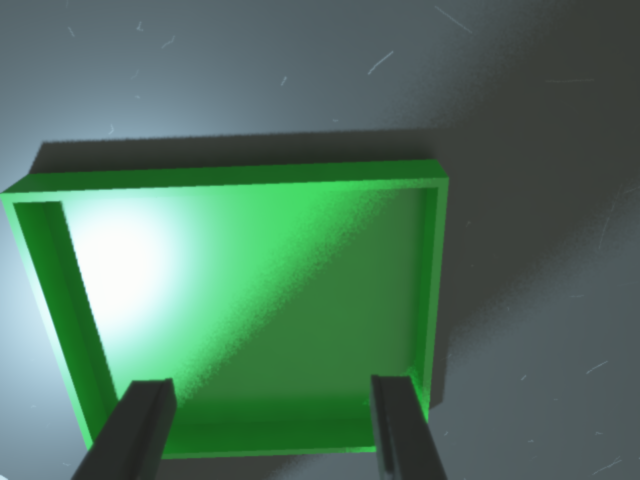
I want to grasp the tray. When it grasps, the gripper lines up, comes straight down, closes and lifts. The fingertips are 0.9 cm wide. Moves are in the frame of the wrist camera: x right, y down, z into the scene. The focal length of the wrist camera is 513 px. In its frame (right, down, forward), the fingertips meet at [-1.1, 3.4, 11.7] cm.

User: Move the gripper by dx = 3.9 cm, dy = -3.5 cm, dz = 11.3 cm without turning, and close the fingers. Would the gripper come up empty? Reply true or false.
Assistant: true

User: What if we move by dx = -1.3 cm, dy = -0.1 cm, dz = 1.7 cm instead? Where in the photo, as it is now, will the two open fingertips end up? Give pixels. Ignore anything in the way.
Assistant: [143, 367] and [312, 364]
